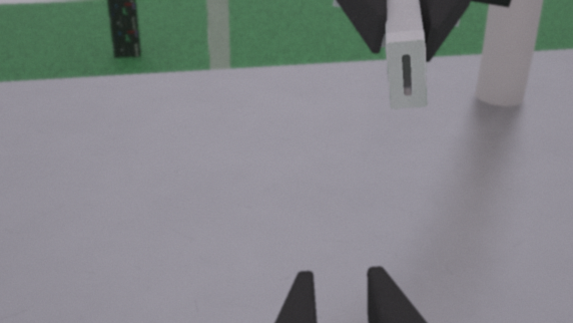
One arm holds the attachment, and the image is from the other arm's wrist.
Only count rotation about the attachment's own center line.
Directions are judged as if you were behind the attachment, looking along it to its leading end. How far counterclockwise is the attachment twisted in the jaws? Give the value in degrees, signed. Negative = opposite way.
-16

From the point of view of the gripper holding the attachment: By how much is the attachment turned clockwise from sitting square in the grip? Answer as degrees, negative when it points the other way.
16

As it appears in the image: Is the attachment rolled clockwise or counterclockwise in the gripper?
counterclockwise

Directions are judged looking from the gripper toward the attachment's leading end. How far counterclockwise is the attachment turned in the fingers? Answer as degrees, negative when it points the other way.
-16
